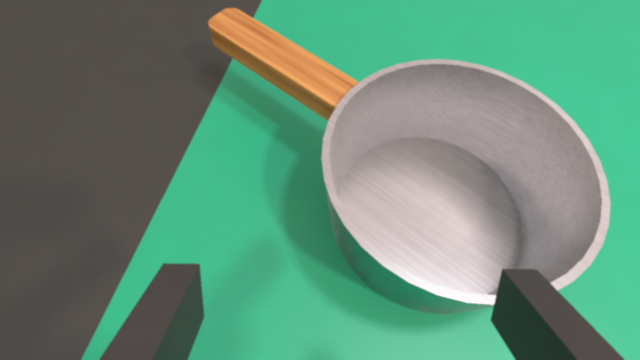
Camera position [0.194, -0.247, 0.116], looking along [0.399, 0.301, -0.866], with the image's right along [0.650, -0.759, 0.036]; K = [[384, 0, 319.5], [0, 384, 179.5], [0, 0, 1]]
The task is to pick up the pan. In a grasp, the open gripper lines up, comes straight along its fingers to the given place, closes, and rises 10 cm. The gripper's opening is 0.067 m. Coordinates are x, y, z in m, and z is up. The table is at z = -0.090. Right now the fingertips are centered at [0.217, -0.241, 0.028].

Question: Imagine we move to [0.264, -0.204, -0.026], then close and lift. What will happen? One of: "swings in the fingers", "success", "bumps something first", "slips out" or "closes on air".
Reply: slips out

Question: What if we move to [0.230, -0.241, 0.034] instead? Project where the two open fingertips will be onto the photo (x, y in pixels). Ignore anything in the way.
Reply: [241, 239] and [532, 244]
